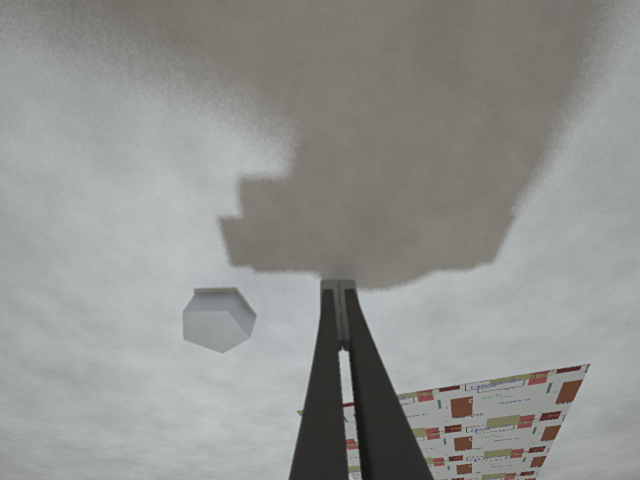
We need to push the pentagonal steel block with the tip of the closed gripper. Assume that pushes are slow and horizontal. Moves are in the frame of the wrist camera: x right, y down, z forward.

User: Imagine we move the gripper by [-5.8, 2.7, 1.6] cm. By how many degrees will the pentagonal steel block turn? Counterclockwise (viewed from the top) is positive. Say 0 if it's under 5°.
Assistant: -38

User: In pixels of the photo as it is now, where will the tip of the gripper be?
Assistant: [230, 327]

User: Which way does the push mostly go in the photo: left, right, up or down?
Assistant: left

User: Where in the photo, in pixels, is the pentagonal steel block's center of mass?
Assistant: [218, 321]
